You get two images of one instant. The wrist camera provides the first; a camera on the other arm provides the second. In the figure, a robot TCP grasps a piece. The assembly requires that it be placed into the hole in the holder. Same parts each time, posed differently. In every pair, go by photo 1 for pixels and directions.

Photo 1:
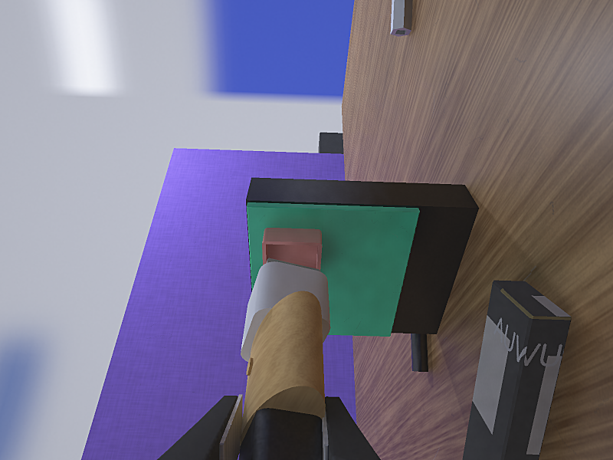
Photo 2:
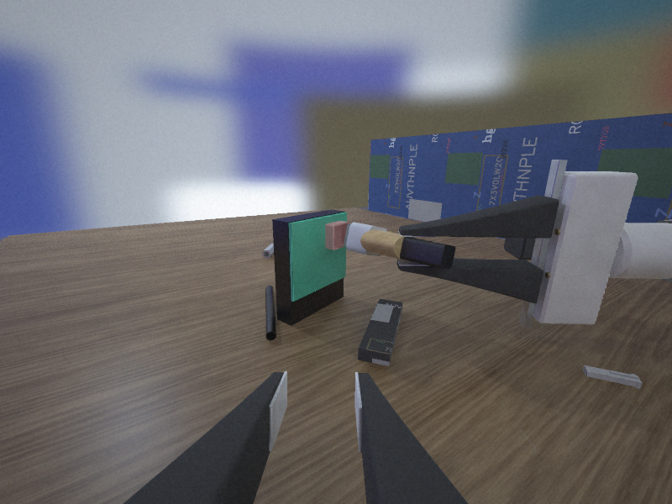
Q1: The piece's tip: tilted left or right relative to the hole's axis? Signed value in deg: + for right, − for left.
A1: -1
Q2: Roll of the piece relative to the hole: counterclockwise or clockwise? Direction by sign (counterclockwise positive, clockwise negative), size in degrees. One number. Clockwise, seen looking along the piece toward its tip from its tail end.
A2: -15
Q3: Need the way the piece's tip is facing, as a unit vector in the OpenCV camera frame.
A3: [0.00, -0.61, 0.79]

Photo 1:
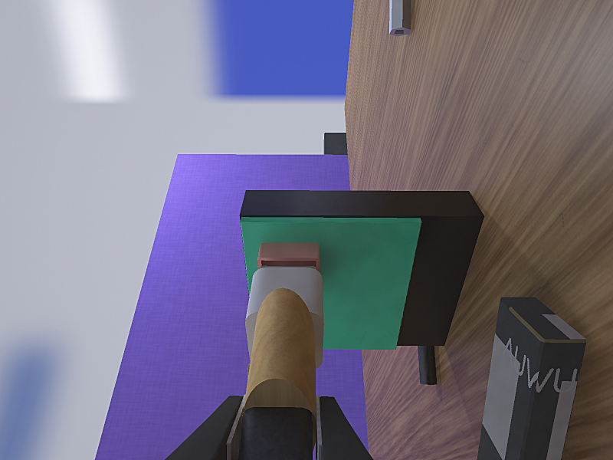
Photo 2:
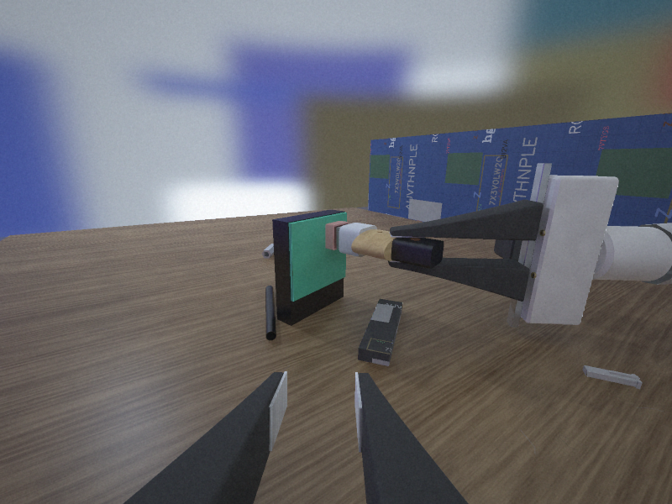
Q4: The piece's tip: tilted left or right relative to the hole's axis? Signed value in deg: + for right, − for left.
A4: 0
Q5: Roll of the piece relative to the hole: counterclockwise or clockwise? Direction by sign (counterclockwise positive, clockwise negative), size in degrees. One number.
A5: 0
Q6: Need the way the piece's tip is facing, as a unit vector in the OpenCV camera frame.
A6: [0.01, -0.58, 0.81]

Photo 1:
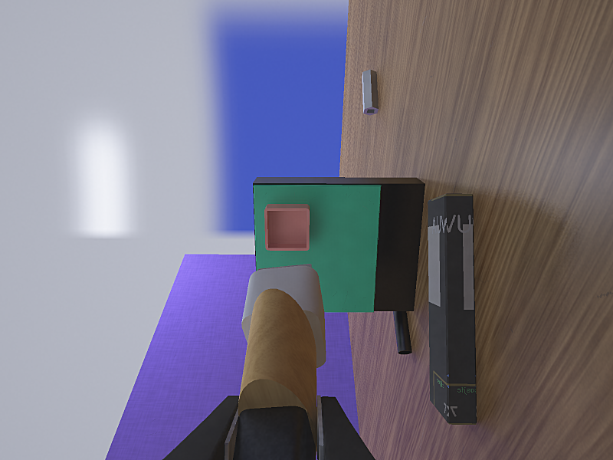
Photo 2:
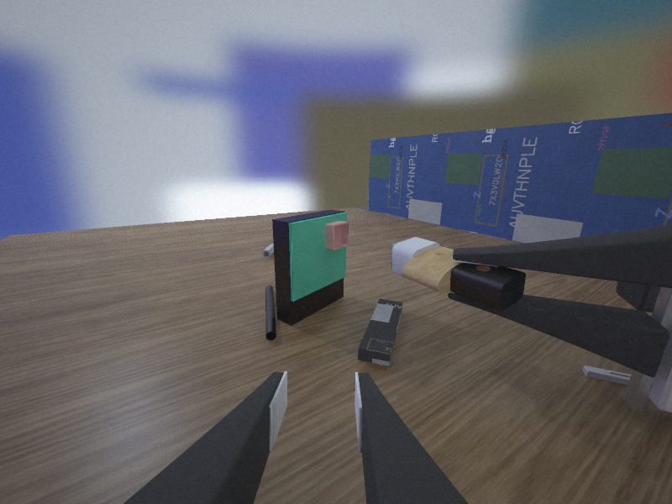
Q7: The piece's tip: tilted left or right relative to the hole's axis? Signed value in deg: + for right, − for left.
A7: -2
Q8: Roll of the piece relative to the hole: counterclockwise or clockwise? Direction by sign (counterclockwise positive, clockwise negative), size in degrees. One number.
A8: +8
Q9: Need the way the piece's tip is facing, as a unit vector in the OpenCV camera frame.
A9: [0.01, -0.58, 0.81]

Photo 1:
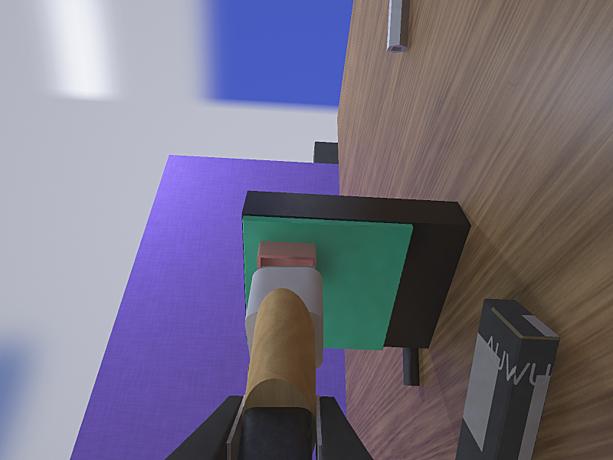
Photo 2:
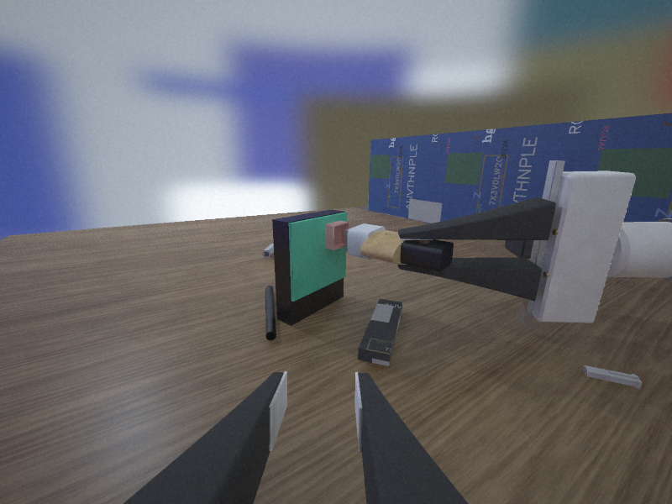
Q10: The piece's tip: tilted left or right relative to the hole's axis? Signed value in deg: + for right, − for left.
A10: 0
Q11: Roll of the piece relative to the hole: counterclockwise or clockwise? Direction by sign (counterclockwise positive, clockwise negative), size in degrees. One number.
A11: +4
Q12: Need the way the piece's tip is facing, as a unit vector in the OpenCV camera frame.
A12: [0.01, -0.58, 0.81]
